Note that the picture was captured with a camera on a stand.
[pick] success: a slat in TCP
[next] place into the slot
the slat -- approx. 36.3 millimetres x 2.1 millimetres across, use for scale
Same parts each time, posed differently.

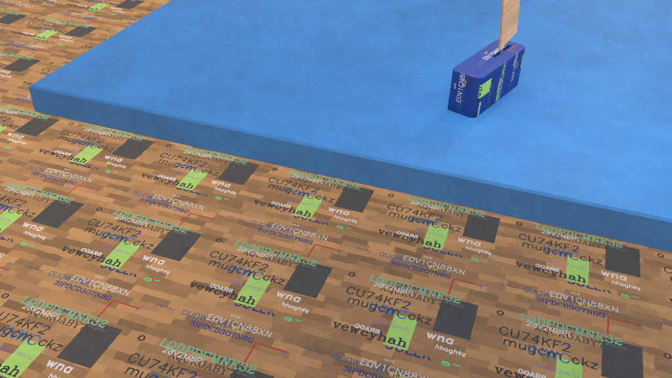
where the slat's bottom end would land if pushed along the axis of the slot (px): (506, 47)
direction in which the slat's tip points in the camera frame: [0.11, 0.72, 0.69]
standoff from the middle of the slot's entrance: 7.0 mm

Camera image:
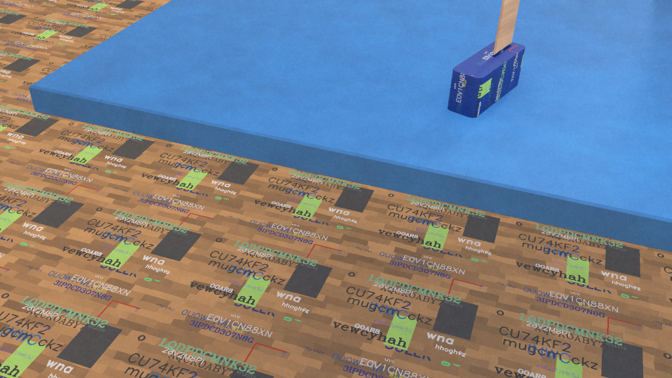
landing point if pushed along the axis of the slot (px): (502, 50)
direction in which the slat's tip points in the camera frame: [-0.03, 0.82, 0.57]
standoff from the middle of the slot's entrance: 3.1 mm

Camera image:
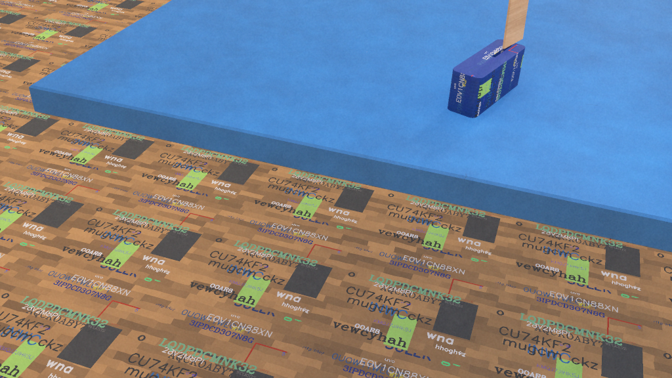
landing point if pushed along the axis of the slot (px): (512, 44)
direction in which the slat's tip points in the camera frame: [0.01, 0.83, 0.55]
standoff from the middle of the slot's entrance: 1.1 mm
